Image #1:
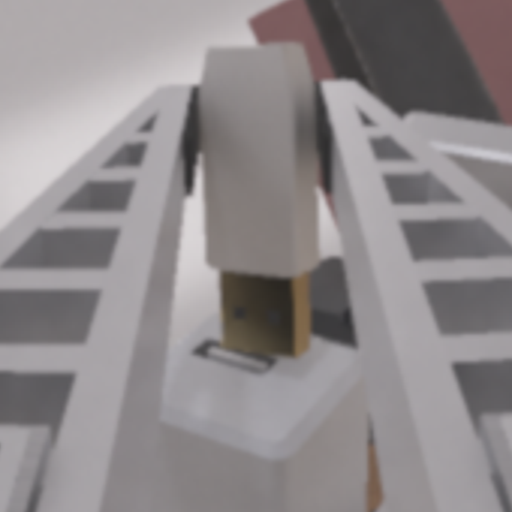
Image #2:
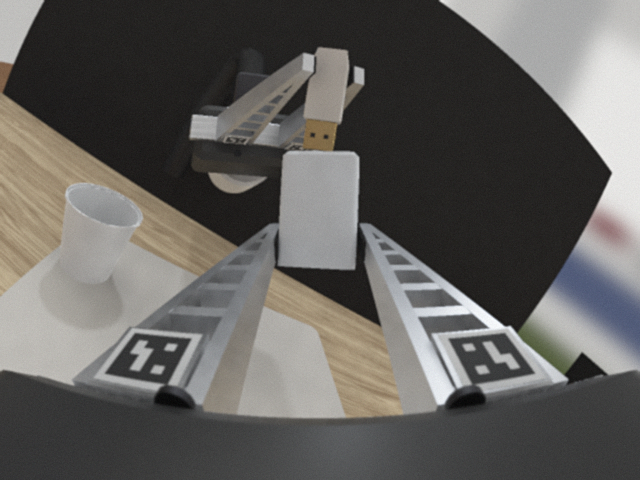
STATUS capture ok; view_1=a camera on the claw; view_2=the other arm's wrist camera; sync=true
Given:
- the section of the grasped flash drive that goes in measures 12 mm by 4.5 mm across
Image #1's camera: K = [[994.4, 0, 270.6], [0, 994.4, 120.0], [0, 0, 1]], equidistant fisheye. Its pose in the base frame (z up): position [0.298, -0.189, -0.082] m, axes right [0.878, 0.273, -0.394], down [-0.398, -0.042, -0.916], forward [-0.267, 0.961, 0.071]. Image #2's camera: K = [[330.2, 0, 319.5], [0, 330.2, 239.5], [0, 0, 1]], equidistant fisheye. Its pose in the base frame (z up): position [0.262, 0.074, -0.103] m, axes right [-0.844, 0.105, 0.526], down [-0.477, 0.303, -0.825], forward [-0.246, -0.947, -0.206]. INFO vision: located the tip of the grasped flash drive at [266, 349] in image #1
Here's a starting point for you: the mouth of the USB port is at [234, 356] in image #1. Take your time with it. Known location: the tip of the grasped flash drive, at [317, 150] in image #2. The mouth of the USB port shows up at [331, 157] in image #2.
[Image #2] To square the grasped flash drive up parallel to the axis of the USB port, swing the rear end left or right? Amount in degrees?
left, 6°

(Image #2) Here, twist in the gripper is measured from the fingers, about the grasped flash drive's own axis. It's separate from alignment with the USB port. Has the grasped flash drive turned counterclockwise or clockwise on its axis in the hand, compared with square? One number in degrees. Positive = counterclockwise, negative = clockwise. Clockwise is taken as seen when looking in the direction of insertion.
-29

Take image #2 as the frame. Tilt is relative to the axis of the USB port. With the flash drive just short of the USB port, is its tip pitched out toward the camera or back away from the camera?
Back away from the camera

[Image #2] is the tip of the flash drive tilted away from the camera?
yes

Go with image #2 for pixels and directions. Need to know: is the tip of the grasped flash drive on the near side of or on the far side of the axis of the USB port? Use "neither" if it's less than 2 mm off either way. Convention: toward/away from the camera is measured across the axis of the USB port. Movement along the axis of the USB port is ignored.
neither
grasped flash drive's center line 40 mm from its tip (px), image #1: [255, 63]
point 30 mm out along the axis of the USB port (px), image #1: [224, 164]
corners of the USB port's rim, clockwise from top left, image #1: [188, 353], [207, 337], [280, 359], [262, 376]
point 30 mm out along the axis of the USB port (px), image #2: [333, 89]
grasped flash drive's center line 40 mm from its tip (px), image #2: [332, 56]
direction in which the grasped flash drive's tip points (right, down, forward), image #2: [-0.14, 0.96, 0.22]
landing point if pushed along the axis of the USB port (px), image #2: [317, 157]
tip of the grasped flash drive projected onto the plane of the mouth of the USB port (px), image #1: [266, 367]
